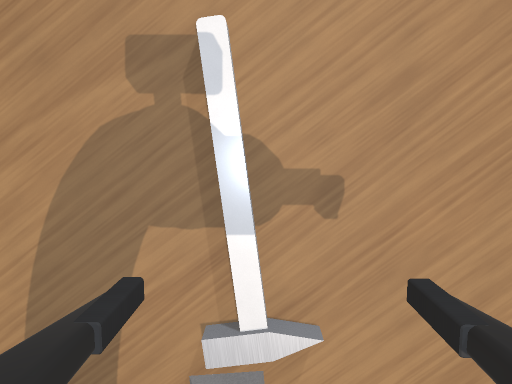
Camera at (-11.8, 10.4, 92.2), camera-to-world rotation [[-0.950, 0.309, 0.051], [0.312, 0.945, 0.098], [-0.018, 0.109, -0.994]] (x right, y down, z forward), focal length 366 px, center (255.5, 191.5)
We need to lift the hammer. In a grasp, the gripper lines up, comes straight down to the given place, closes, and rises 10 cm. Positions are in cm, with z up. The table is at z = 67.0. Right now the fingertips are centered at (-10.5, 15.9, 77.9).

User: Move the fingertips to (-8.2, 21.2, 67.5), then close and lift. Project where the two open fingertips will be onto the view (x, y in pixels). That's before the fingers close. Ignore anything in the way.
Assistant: (186, 313) and (337, 314)

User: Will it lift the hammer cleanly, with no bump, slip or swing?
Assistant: Yes
